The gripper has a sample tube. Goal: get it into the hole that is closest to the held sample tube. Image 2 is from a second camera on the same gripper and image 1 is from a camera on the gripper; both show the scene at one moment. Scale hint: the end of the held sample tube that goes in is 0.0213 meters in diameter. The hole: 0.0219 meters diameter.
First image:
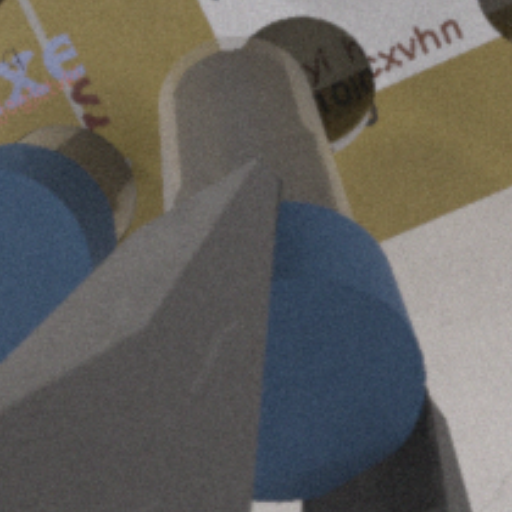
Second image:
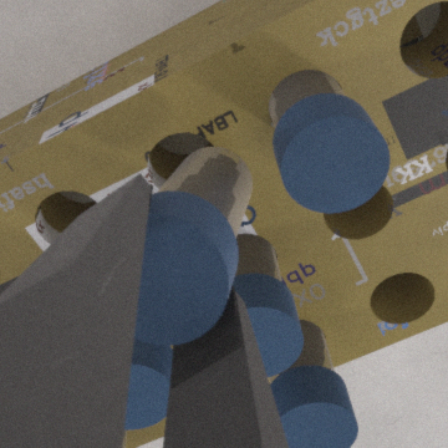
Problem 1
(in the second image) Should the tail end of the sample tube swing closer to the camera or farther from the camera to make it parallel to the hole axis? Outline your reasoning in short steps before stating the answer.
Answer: Tip at (214, 182)
50 mm back along its center line: (177, 247)
If it were straight, that would be at (227, 299)
The difference has a component of 47.5 px closer to the camera
At about 3.9 px/mm, that's 47.5 / 3.9 = 12.2 mm
Its tail end leans asin(12.2 / 50) = 14° that way, so its tip points farther from the camera
Answer: Farther
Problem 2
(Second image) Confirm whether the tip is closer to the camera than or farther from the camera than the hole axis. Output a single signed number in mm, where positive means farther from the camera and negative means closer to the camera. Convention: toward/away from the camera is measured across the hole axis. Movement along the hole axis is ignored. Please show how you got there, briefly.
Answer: Tip at (214, 182), hole at (184, 166)
Gap along the axis ≈ 11.9 mm
Pushed straight in, it lands at (212, 163)
Its miss has a component of 0.9 px closer to the camera
Scale that way ≈ 2.98 px/mm
Offset = 0.9 / 2.98 = 0.3 mm
Answer: -0.3
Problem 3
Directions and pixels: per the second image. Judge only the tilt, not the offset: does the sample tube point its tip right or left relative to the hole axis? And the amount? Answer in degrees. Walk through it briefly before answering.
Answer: Tip at (214, 182)
50 mm back along its center line: (177, 247)
If it were straight, that would be at (227, 299)
The difference has a component of 46.2 px left
At about 4.81 px/mm, that's 46.2 / 4.81 = 9.6 mm
Its tail end leans asin(9.6 / 50) = 11° that way, so its tip points right
Answer: 11 degrees right
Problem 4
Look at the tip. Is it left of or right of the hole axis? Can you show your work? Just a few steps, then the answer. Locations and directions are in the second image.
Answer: Tip at (214, 182), hole at (184, 166)
Gap along the axis ≈ 11.9 mm
Pushed straight in, it lands at (212, 163)
Its miss has a component of 28.8 px right
Scale that way ≈ 3.37 px/mm
Offset = 28.8 / 3.37 = 8.5 mm
Answer: Right
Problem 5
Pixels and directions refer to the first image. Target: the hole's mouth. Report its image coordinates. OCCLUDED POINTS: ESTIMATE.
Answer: (302, 88)
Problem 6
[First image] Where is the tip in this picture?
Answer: (235, 103)
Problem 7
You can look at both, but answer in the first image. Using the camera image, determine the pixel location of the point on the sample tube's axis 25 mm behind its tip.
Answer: (251, 186)
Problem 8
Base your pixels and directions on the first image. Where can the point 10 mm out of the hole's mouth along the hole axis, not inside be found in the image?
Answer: (297, 100)
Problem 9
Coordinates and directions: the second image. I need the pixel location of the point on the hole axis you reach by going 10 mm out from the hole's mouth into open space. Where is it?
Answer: (184, 182)
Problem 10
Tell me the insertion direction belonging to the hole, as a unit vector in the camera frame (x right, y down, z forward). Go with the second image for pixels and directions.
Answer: [-0.03, -0.44, 0.90]
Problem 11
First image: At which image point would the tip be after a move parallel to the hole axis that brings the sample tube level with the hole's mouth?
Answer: (245, 90)
